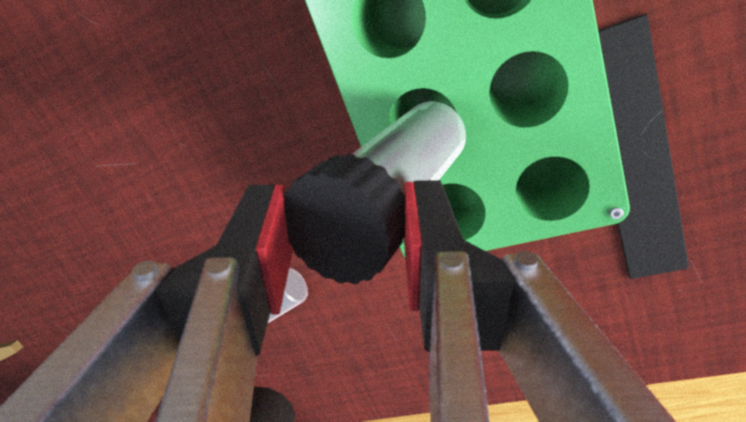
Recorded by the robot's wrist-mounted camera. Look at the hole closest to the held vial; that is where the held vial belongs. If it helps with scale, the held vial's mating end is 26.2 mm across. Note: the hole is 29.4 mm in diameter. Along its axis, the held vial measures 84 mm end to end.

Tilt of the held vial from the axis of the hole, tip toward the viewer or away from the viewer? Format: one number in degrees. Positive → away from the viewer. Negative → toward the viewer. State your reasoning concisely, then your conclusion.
Tip at [434, 133]
50 mm back along its center line: [384, 181]
If it were straight, that would be at [420, 177]
The difference has a component of 17.8 px away from the viewer
At about 2.94 px/mm, that's 17.8 / 2.94 = 6.1 mm
Its back end leans asin(6.1 / 50) = 7° that way, so its tip points toward the viewer
Final answer: -7

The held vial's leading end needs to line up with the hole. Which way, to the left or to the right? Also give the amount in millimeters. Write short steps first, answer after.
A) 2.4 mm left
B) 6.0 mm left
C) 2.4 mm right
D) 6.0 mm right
Tip at [434, 133], hole at [422, 123]
Gap along the axis ≈ 6.6 mm
Pushed straight in, it lands at [435, 128]
Its miss has a component of 14.3 px to the right
Scale that way ≈ 2.39 px/mm
Offset = 14.3 / 2.39 = 6.0 mm
Final answer: B

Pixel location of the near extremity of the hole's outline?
[435, 90]

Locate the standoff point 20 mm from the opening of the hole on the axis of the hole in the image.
[416, 137]

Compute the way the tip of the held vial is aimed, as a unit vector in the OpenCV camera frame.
[0.42, -0.44, 0.80]

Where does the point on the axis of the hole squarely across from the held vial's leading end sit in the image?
[420, 127]
